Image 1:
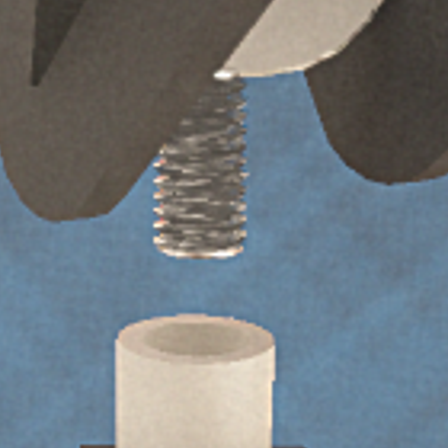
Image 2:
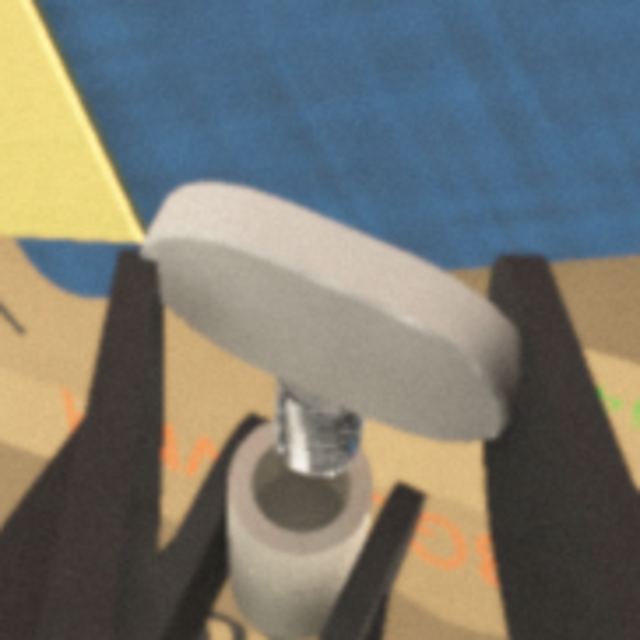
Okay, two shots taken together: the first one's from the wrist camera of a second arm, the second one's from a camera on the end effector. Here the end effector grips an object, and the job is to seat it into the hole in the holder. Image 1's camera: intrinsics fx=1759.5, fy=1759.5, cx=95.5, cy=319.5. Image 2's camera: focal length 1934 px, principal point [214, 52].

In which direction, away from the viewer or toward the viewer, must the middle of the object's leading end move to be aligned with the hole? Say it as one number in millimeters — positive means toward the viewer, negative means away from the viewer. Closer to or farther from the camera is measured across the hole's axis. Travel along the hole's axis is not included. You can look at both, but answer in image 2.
1.7
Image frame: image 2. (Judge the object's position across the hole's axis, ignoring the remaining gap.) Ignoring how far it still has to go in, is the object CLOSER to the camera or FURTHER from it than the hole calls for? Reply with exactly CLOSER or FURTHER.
FURTHER
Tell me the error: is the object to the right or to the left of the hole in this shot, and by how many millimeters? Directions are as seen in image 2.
To the right, 0.8 millimeters
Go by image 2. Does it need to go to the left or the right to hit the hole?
left
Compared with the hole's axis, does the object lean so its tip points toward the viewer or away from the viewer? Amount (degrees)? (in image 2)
toward, 1°
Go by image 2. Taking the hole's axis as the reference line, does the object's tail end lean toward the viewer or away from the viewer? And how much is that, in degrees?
away, 1°
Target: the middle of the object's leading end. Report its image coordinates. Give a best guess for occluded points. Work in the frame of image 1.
[199, 248]
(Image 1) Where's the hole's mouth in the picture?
[195, 338]
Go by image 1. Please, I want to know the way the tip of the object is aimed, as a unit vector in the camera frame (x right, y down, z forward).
[0.01, 0.96, 0.28]
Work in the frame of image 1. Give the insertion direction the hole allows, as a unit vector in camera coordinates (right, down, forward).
[0.00, 0.95, 0.30]
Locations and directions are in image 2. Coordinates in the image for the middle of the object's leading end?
[318, 435]
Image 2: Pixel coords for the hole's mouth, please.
[301, 484]
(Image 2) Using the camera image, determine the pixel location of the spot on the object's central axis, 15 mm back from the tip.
[327, 346]
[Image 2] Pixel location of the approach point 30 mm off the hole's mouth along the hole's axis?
[317, 314]
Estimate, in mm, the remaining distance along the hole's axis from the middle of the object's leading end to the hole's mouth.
5.5 mm
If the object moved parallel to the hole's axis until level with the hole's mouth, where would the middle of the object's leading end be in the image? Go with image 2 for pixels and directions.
[315, 462]
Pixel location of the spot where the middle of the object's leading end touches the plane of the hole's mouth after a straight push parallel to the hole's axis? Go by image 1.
[198, 330]
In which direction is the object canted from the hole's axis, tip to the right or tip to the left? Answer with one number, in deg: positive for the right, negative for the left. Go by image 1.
1
